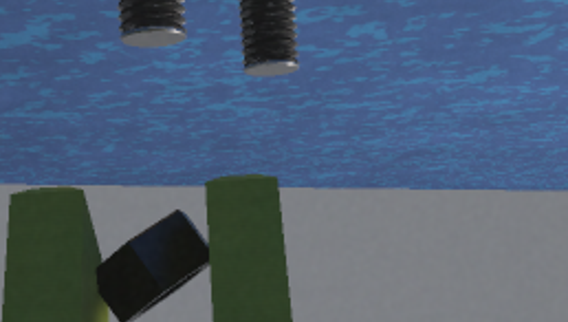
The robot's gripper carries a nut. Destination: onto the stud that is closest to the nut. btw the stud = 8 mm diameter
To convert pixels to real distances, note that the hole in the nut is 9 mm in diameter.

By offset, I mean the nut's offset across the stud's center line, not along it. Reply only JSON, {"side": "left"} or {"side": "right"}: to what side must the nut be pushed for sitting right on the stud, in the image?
{"side": "right"}
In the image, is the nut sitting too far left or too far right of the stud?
Left
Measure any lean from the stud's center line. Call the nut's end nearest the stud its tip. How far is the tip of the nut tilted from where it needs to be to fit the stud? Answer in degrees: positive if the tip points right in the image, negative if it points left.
-32°
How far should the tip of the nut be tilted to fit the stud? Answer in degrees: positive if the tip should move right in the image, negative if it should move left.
+32°
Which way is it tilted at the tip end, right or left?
left
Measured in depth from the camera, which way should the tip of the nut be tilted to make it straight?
Toward the camera
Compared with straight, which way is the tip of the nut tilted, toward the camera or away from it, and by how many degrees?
Away from the camera, 4°
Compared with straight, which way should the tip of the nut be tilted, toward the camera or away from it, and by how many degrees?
Toward the camera, 4°
